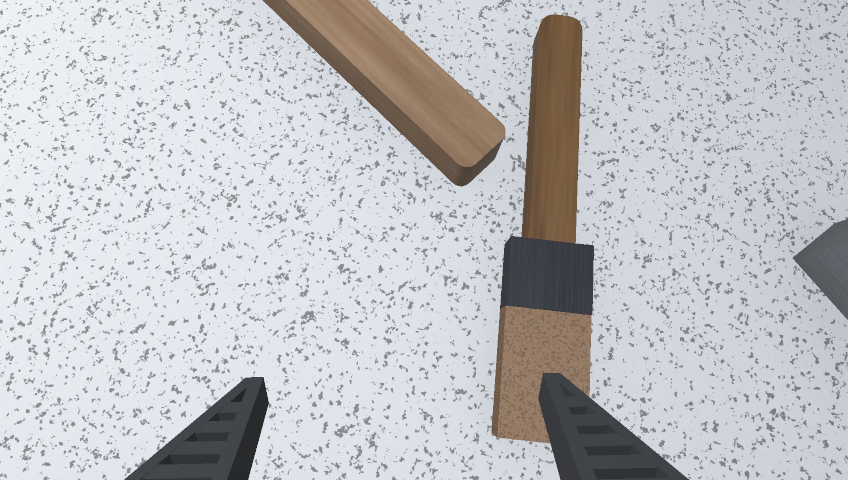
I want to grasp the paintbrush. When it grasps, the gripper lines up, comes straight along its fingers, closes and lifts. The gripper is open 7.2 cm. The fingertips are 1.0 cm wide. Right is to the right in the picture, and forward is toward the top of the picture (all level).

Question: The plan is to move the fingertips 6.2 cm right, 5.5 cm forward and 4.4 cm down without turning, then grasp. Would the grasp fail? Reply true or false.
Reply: false
